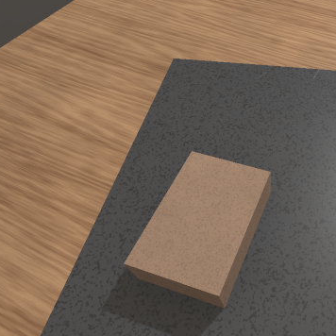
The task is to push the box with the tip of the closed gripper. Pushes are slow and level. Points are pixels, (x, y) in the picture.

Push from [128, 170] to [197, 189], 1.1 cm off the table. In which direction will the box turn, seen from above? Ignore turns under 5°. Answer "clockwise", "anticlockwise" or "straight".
clockwise
